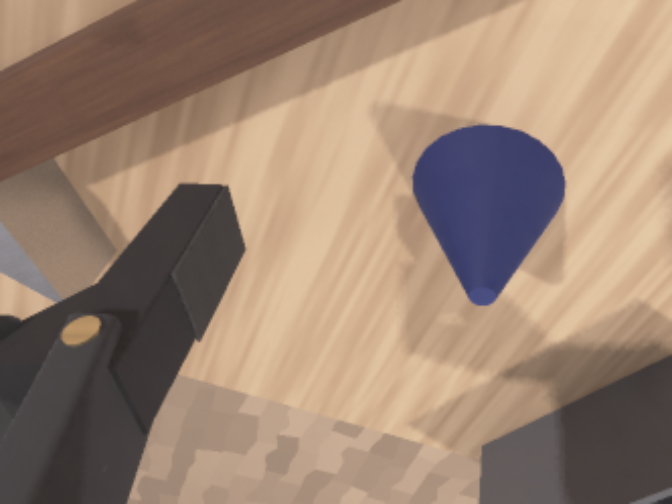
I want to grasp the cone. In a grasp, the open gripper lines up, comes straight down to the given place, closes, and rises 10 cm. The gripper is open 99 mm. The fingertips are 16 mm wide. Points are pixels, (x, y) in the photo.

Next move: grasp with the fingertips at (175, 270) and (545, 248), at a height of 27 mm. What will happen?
It's held firmly, and lifts cleanly.
